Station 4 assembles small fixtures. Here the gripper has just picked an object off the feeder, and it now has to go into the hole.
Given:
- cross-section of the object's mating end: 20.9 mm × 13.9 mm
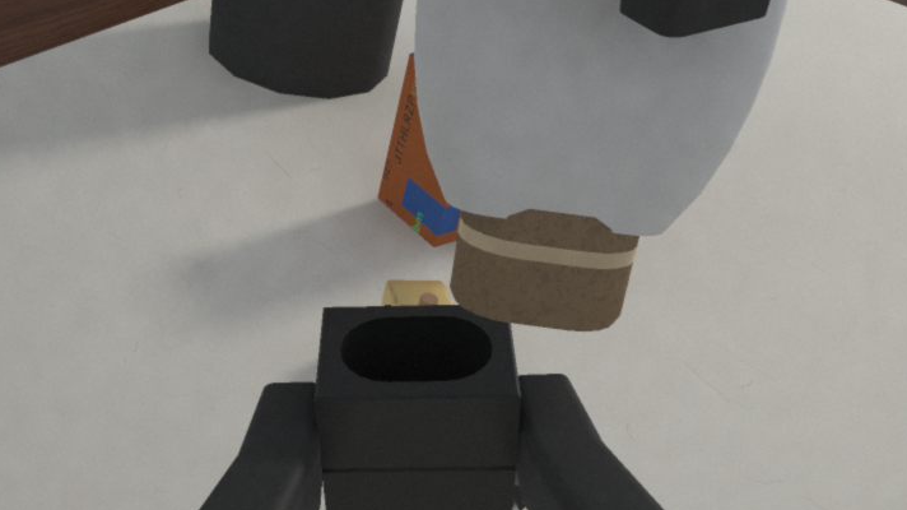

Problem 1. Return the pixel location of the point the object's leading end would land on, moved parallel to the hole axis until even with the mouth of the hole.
(526, 392)
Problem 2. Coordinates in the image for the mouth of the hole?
(416, 347)
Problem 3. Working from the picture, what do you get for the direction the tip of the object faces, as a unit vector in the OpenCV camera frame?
[-0.12, 0.90, 0.41]
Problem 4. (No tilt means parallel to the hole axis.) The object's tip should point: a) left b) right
b
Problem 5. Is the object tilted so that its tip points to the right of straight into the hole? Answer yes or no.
no
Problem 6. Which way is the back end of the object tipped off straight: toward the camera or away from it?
The back end is tipped away from the camera.
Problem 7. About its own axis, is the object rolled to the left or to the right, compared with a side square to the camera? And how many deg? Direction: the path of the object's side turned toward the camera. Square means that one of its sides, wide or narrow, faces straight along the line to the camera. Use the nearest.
right, 9.5°
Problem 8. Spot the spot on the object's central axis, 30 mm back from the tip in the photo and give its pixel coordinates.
(583, 54)
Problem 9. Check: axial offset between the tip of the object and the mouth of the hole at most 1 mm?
no
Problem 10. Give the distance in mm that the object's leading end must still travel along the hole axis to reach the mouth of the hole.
14.3 mm
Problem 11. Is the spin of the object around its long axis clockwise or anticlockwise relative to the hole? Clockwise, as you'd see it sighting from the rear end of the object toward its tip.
clockwise
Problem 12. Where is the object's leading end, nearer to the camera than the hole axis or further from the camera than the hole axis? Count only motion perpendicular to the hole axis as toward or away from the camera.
nearer
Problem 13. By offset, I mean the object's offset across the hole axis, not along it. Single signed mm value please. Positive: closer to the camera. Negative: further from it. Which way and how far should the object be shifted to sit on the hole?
-8.4
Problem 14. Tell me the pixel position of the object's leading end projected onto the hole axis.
(414, 263)
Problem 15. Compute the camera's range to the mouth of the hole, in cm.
13.9 cm
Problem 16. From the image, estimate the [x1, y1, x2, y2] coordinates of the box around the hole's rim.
[341, 315, 492, 382]
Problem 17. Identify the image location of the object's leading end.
(533, 305)
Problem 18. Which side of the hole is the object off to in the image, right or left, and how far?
Right, 15.0 mm
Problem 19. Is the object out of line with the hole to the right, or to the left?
right
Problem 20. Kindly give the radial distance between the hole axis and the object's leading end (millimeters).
17.2 mm
